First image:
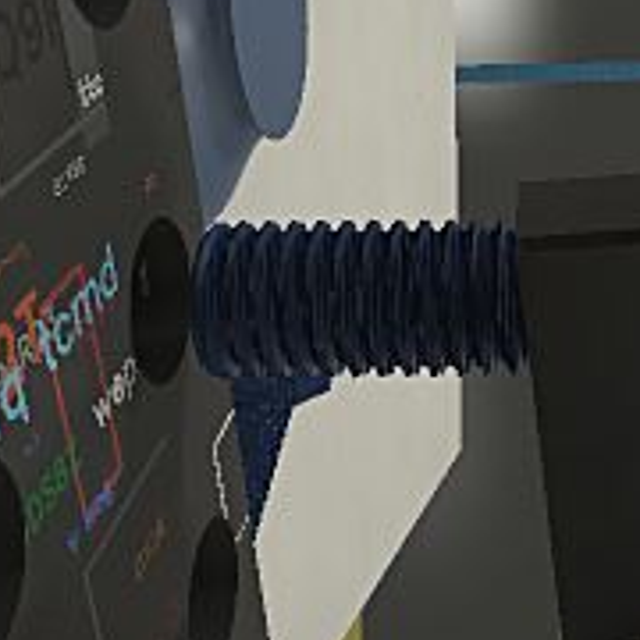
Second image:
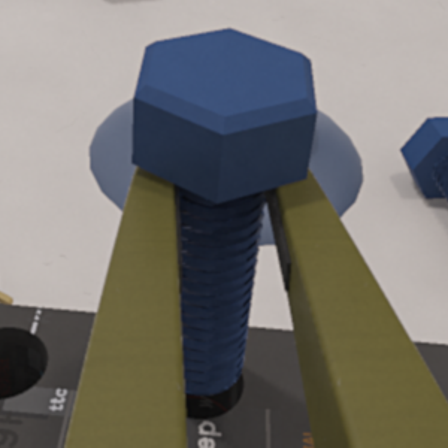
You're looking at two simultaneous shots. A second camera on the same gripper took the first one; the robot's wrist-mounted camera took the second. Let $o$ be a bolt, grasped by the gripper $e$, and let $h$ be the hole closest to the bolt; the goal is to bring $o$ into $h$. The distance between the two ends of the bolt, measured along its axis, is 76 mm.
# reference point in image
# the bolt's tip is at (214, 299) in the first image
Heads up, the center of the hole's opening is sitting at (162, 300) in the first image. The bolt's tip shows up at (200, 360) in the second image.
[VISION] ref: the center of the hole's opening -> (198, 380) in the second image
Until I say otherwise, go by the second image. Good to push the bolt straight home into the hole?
Yes. It's lined up and straight, so push it straight in.

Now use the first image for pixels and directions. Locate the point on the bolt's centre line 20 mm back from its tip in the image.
(375, 298)

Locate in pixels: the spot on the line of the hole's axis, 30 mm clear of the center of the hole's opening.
(403, 297)

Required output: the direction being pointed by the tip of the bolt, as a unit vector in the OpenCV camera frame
[-1.00, 0.01, 0.02]

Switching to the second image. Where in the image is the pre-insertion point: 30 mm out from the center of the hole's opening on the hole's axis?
(207, 285)

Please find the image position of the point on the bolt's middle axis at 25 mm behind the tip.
(207, 280)

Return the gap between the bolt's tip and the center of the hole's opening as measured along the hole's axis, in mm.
6.5

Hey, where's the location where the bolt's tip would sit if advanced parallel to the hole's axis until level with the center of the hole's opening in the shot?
(198, 380)

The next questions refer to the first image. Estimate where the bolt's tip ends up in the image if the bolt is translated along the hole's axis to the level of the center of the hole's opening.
(162, 300)
